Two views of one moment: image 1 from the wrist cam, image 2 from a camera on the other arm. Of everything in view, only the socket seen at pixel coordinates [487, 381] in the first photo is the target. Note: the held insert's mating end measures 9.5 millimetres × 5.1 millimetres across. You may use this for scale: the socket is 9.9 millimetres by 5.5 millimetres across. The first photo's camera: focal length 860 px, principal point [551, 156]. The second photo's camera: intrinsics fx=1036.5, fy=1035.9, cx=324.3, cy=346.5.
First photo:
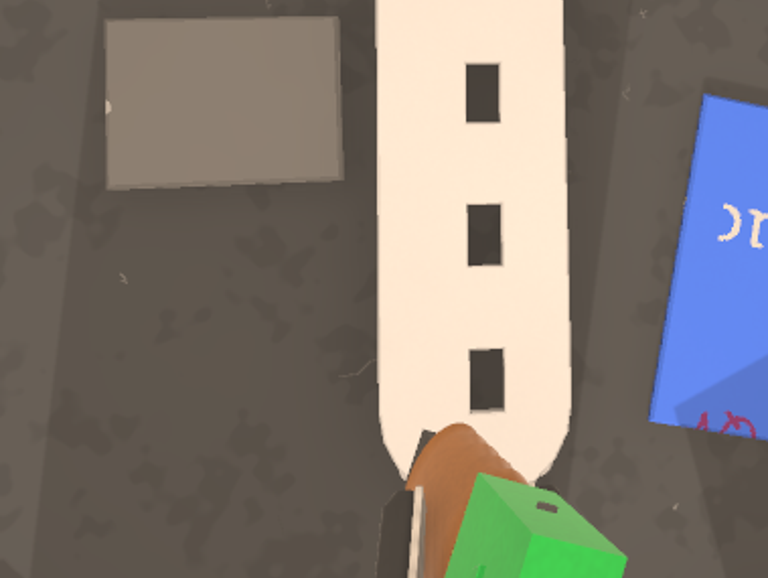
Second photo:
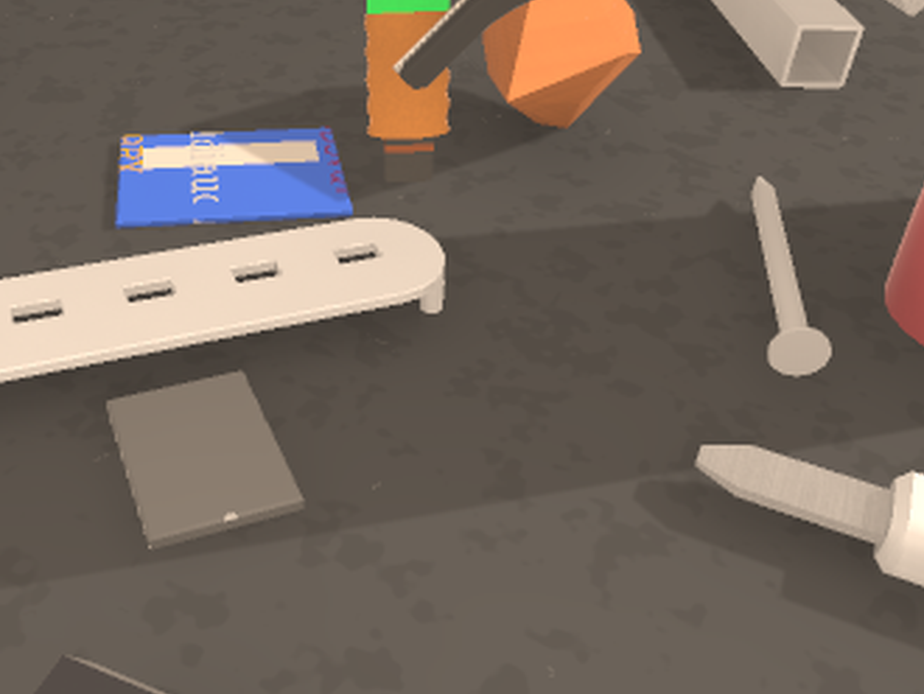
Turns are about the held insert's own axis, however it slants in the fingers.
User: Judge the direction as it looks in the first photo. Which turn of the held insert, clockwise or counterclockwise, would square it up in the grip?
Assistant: counterclockwise
